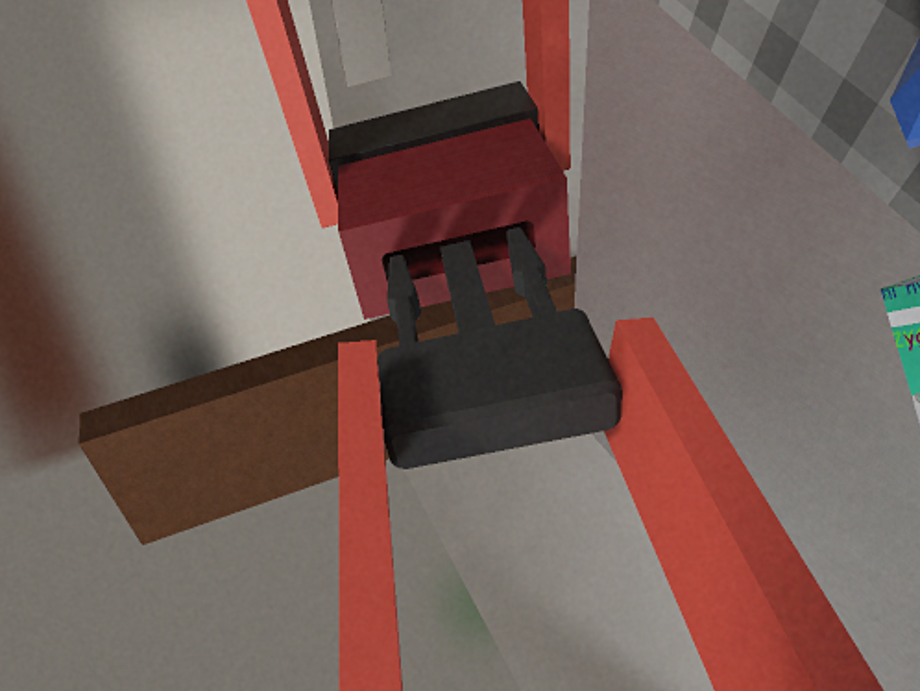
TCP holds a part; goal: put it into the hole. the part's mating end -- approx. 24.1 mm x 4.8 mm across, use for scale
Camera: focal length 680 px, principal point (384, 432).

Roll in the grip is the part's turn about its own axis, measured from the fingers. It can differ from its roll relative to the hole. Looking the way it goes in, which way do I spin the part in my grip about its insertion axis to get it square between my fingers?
Clockwise
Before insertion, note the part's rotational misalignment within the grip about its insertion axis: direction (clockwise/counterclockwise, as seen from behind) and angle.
Counterclockwise, 9°
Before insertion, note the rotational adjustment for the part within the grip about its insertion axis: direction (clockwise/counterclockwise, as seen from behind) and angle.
Clockwise, 9°
